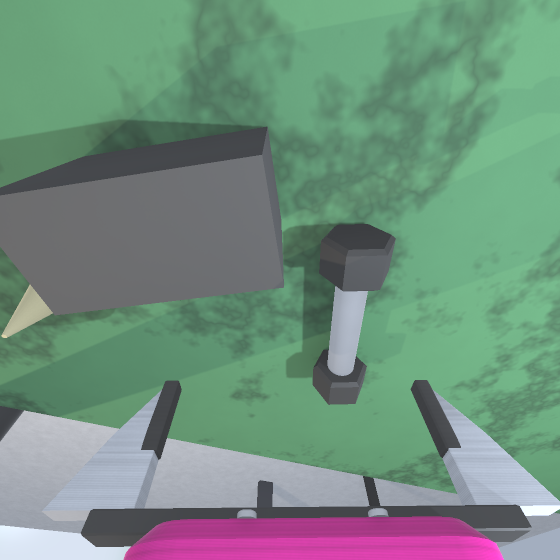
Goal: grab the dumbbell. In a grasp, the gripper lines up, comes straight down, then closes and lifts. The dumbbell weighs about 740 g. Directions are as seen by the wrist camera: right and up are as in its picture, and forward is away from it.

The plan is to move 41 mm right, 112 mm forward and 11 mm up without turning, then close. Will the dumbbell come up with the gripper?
Yes

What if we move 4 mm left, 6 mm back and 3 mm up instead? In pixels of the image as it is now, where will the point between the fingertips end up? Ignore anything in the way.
(289, 381)

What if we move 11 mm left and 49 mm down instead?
(273, 494)

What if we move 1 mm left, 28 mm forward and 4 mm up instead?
(292, 358)

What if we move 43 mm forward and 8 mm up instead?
(293, 344)

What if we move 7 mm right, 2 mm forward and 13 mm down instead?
(311, 410)

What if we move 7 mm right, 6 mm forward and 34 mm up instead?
(312, 306)

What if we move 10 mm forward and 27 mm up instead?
(295, 320)

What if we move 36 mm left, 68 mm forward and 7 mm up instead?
(238, 337)
